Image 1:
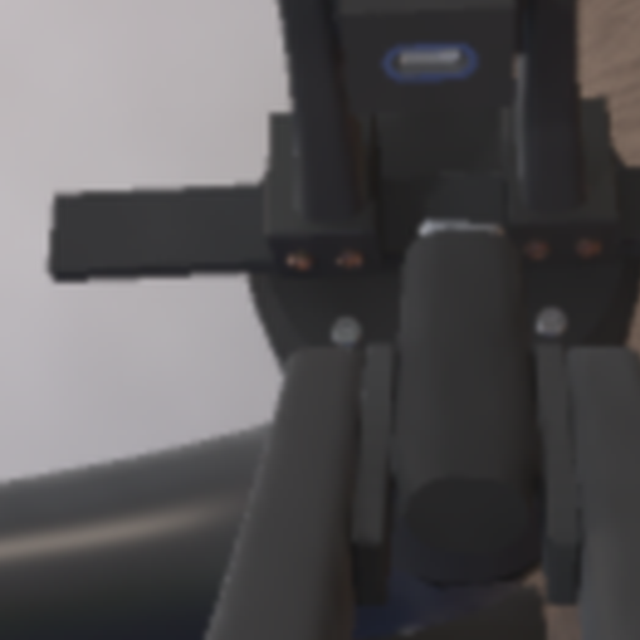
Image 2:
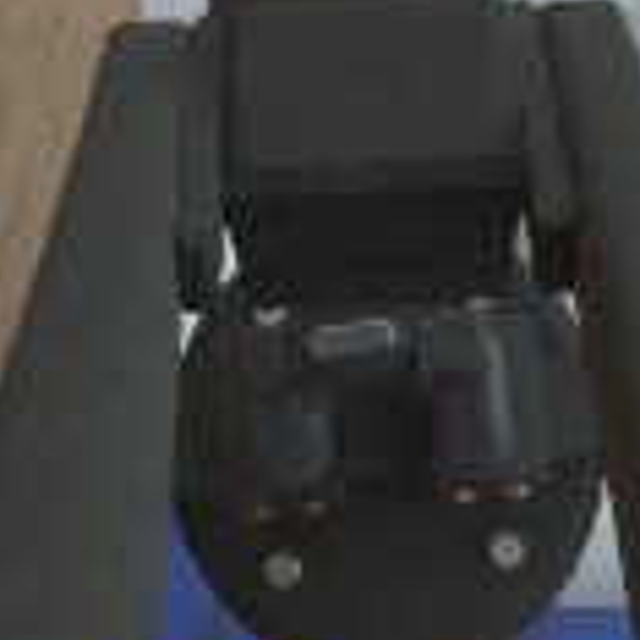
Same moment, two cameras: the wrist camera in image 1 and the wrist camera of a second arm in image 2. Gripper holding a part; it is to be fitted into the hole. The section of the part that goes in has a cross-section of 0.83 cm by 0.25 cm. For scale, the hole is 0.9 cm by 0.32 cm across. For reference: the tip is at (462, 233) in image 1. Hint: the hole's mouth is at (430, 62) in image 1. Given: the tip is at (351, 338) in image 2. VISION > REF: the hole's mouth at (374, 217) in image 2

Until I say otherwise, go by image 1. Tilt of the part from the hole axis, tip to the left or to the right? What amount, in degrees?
Right, 1°
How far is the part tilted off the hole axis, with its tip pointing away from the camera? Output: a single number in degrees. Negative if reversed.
+16
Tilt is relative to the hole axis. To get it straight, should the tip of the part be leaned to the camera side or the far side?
Lean it 16° to the camera side.
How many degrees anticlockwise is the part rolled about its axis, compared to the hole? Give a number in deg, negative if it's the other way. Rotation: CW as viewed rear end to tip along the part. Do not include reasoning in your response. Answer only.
-6
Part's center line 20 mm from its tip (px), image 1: (464, 335)
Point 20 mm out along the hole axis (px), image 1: (433, 171)
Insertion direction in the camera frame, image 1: [-0.03, -0.66, 0.75]
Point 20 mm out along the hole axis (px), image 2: (378, 300)
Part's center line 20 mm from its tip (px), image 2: (358, 341)
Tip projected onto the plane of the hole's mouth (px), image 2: (339, 223)
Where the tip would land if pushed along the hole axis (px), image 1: (453, 63)
